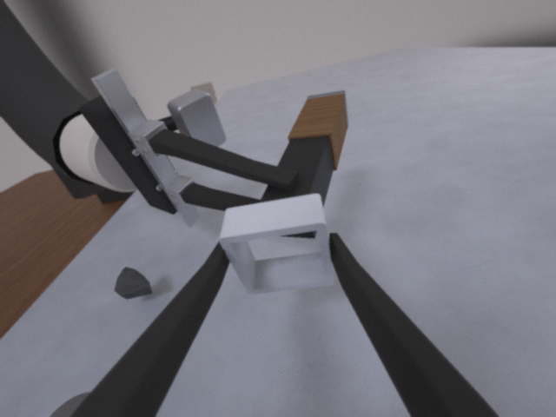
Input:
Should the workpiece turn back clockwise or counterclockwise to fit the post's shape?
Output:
counterclockwise
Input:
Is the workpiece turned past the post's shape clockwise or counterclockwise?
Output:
clockwise
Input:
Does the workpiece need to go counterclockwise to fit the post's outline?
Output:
Yes
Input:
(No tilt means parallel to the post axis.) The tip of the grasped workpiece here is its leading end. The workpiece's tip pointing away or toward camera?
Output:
away
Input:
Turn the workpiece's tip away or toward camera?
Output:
toward
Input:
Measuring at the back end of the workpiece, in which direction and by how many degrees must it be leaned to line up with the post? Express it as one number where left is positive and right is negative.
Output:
+16°
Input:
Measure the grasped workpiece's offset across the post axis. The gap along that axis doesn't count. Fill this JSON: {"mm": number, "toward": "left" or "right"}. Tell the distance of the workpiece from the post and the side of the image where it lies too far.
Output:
{"mm": 0.9, "toward": "left"}
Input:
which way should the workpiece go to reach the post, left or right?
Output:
right
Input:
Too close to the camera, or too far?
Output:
Too close.
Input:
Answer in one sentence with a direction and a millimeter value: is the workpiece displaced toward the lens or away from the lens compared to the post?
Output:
It is displaced 1.7 mm toward the lens.
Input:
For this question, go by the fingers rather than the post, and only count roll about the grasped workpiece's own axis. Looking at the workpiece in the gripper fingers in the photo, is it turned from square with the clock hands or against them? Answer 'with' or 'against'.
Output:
against
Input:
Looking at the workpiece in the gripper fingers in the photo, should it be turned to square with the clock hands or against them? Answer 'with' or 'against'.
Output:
with
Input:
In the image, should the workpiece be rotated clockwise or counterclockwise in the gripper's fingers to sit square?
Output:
clockwise
